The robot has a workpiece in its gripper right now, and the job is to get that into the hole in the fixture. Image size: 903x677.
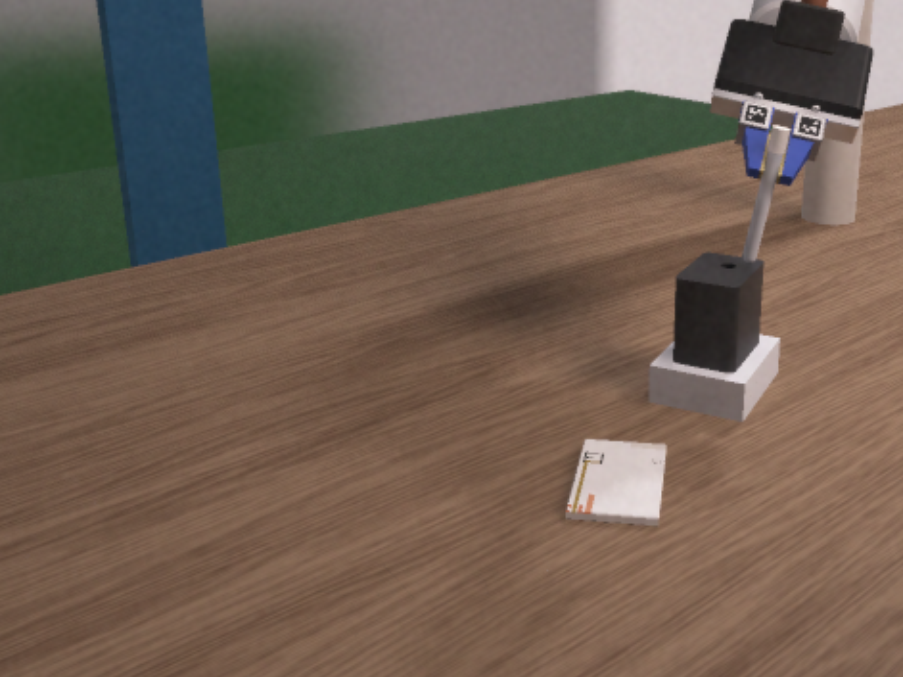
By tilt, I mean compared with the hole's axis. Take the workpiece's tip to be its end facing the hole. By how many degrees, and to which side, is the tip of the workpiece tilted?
10° to the left
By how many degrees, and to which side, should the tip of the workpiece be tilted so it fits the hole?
10° to the right
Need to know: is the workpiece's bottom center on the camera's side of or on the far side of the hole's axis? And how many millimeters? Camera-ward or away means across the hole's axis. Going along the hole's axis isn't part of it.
Hard to tell from this view: probably between 1.0 mm to the far side and 16.0 mm to the far side. I'd look again from closer, or from another side.
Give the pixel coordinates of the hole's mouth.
(728, 265)
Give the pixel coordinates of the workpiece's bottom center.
(747, 263)
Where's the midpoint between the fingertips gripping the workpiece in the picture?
(769, 177)
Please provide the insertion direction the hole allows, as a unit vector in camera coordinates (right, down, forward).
[0.00, 0.96, 0.29]
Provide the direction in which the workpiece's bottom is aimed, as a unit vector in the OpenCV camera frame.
[-0.19, 0.94, 0.29]
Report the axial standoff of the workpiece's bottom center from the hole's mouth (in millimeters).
1.3 mm
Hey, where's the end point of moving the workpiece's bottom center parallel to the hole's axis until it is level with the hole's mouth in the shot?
(747, 265)
